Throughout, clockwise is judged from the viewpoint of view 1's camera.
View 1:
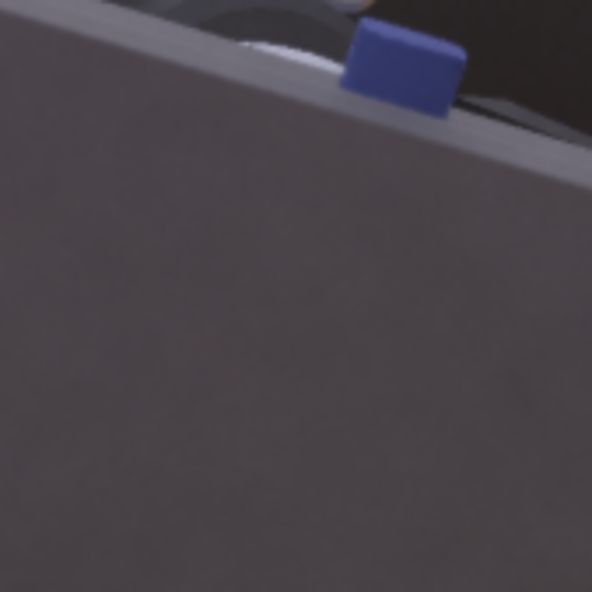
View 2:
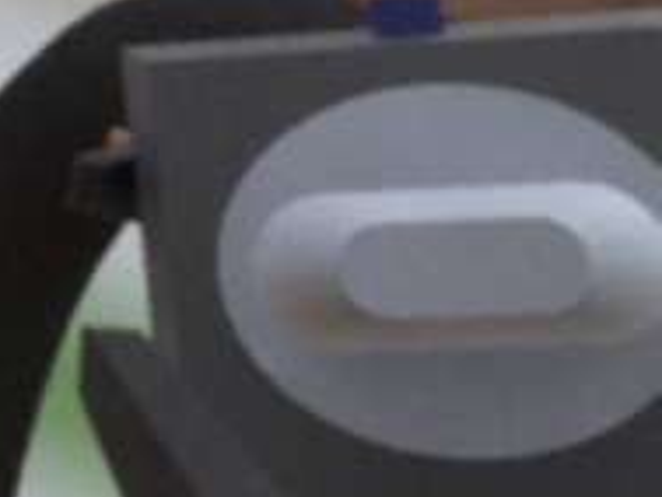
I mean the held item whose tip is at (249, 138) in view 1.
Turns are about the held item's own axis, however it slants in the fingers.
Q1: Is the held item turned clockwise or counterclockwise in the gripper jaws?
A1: Clockwise

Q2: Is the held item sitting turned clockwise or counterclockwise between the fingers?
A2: Clockwise

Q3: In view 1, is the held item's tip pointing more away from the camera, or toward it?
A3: Away
